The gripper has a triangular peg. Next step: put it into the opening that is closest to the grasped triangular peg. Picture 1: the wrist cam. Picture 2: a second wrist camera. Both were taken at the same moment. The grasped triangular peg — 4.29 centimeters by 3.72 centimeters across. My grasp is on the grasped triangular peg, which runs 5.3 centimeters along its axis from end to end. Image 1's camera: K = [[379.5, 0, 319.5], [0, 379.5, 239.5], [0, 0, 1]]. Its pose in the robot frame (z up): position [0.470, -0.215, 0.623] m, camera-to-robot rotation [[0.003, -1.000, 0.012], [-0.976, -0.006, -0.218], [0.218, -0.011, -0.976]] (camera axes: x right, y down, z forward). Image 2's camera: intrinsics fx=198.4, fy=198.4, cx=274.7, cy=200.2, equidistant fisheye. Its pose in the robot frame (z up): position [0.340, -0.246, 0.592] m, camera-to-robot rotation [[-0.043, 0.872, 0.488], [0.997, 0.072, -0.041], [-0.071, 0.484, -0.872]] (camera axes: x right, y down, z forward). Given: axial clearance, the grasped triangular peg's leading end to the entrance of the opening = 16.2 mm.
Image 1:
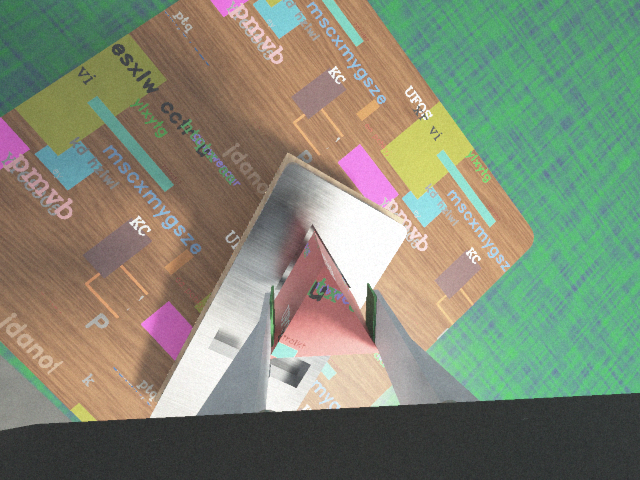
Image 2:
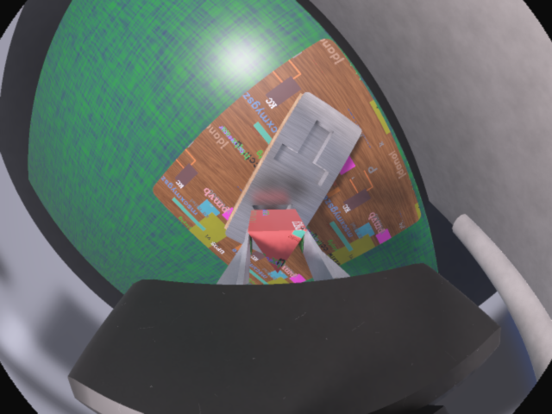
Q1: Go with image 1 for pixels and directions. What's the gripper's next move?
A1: It's lined up and straight, so guide it straight in.
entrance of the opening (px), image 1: (312, 267)
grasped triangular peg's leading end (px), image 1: (314, 277)
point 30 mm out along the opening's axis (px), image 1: (316, 287)
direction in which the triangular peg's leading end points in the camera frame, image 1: [-0.09, -0.25, 0.96]
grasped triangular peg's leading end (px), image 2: (273, 221)
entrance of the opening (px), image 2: (272, 216)
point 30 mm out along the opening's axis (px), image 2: (274, 226)
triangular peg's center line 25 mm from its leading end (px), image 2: (275, 231)
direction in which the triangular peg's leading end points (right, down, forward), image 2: [-0.07, -0.24, 0.97]
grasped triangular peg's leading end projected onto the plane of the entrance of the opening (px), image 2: (272, 216)
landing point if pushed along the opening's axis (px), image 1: (312, 267)
